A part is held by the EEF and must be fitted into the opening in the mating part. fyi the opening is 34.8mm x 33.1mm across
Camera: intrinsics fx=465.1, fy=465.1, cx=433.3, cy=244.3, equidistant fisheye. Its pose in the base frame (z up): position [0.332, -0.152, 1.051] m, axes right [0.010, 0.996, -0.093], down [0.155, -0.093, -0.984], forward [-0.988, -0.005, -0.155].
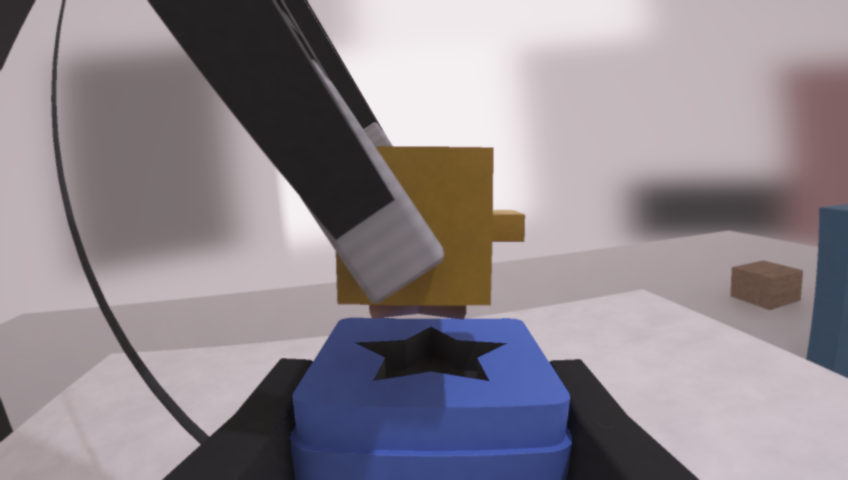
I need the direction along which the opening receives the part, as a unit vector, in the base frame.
[0.02, -0.10, -0.99]

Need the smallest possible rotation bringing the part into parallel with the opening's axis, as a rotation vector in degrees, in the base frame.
[0, 0, 0]

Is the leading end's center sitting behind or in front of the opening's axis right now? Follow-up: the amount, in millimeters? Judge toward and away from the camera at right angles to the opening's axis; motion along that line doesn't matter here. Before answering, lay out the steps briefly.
Leading end at [419, 303], opening at [431, 352]
Gap along the axis ≈ 11.7 mm
Pushed straight in, it lands at [419, 356]
Its miss has a component of 4.1 px toward the viewer
Scale that way ≈ 1.73 px/mm
Offset = 4.1 / 1.73 = 2.4 mm
=> 2.4 mm in front

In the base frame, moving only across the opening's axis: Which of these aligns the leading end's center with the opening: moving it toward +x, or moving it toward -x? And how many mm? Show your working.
Move to the right ≈ 2.4 mm, along [-0.01, 1.00, -0.10]
Move away from the viewer ≈ 2.4 mm, along [-1.00, -0.01, -0.01]
x: 2.4 × -0.01 + 2.4 × -1.0 = -2.4 mm
=> 2.4 mm -x
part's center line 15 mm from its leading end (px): [419, 228]
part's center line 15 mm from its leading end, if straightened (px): [419, 228]
